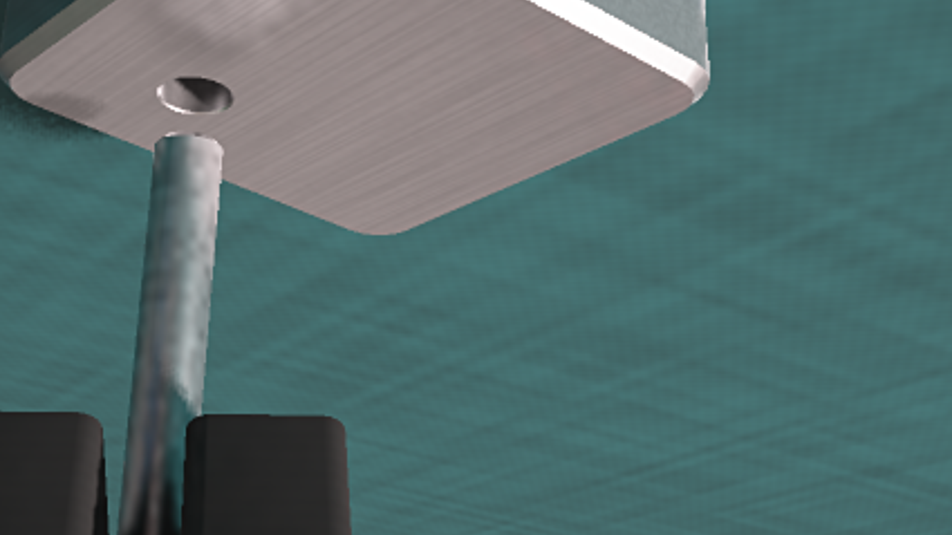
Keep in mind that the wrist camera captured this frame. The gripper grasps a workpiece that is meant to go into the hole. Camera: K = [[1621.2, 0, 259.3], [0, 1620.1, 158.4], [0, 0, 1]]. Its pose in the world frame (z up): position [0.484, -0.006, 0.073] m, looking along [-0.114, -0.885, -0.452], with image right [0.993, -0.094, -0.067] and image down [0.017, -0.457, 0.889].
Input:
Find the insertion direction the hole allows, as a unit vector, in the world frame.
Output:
[0.00, 0.00, -1.00]
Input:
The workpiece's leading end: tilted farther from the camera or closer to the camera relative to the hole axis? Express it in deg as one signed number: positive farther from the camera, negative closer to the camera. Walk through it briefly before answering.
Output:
If it were straight, the workpiece would be seen about 63° from end-on
It's seen about 68° from end-on
Its tail end leans 68 - 63 = 5° farther from the camera, so its leading end points closer to the camera
=> -5
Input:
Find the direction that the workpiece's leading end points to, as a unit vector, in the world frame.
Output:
[0.01, 0.10, -1.00]
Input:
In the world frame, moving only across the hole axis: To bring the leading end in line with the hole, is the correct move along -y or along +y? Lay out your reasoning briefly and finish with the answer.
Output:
Move right ≈ 0.1 mm, along [0.98, -0.18, 0.00]
Move farther from the camera ≈ 2.0 mm, along [-0.18, -0.98, 0.00]
y: 0.1 × -0.18 + 2.0 × -0.98 = -2.0 mm
=> -y
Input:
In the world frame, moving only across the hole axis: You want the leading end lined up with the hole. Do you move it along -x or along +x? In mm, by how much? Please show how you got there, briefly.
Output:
Move right ≈ 0.1 mm, along [0.98, -0.18, 0.00]
Move farther from the camera ≈ 2.0 mm, along [-0.18, -0.98, 0.00]
x: 0.1 × 0.98 + 2.0 × -0.18 = -0.3 mm
=> -x, 0.3 mm
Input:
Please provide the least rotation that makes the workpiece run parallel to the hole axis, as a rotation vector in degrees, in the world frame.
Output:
[-6, 1, 0]
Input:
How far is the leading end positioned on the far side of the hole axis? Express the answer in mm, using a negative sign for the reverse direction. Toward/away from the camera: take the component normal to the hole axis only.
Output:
-2.0
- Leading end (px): (189, 141)
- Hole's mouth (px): (195, 96)
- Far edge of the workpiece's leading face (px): (188, 150)
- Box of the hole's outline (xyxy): [159, 78, 232, 113]
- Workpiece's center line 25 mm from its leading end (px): (157, 499)
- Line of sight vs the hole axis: 61°
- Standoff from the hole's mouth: 4.7 mm
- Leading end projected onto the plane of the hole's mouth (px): (195, 82)
